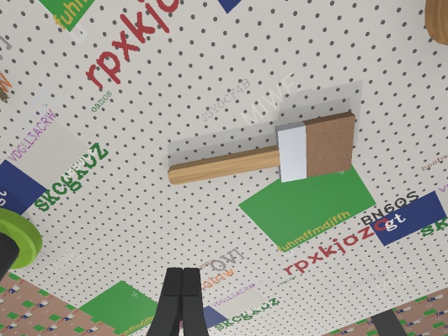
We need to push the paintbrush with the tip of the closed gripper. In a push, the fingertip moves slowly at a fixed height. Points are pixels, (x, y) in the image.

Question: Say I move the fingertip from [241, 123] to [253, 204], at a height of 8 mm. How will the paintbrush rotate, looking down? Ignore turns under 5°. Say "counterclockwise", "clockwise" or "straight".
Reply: counterclockwise
